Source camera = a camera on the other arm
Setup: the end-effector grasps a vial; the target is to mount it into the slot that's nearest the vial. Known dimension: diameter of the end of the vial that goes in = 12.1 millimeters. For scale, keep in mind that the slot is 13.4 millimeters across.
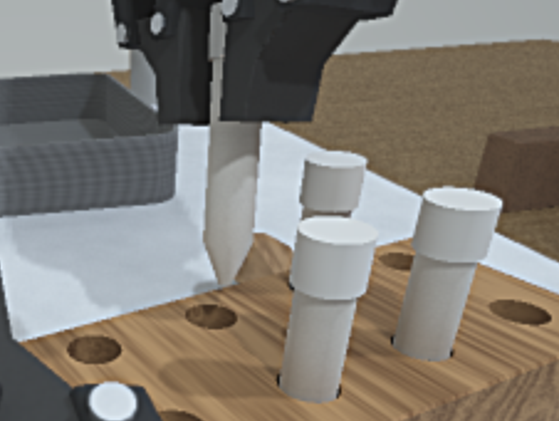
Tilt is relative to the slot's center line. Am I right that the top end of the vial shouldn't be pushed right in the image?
No

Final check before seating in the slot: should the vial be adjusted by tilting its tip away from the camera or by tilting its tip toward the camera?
It should be adjusted by tilting its tip 15.7° away from the camera.

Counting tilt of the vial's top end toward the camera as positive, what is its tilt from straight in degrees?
-15.7°

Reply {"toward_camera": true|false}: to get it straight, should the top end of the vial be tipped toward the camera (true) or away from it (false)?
{"toward_camera": true}

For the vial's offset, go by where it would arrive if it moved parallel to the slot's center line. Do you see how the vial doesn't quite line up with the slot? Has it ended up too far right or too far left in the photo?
It's ended up too far right.

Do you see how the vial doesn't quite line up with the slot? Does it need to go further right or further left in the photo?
It needs to go further left.
